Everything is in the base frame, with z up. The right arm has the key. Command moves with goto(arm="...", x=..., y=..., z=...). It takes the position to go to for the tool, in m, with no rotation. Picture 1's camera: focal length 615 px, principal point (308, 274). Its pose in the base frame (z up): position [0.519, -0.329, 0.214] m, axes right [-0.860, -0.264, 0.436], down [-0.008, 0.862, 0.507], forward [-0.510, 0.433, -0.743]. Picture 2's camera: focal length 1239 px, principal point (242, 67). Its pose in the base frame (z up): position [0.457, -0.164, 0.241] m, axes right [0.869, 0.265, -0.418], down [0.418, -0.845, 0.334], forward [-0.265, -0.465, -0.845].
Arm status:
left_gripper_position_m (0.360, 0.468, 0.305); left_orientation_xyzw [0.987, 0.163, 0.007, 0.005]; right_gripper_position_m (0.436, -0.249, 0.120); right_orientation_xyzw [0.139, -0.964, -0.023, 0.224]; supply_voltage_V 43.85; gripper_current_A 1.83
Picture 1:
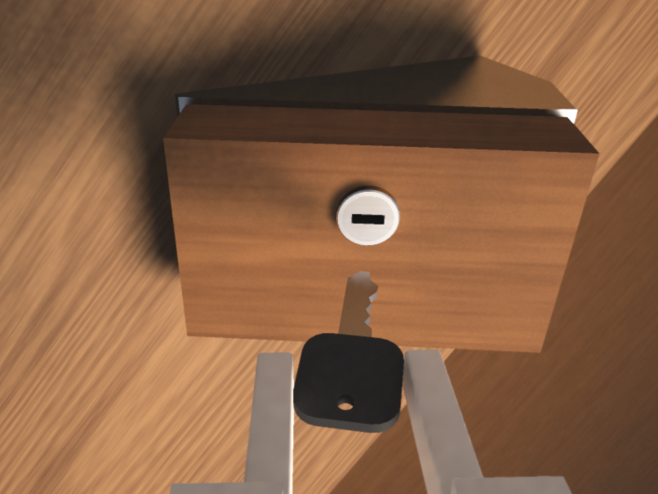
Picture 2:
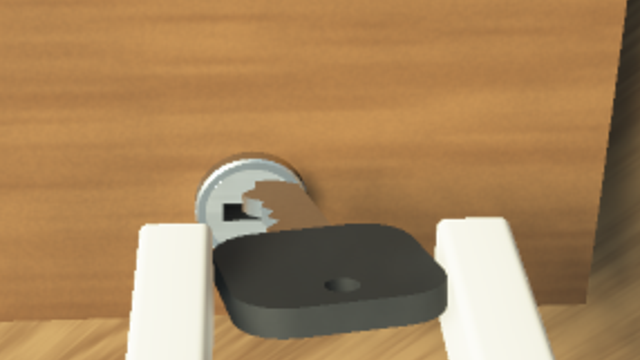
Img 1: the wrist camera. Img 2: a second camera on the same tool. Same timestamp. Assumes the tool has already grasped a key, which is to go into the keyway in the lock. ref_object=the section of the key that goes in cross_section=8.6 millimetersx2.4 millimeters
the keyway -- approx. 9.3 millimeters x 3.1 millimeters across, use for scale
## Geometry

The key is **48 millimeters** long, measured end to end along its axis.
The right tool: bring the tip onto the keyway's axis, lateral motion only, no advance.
goto(arm="right", x=0.438, y=-0.259, z=0.120)
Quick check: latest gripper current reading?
1.83 A
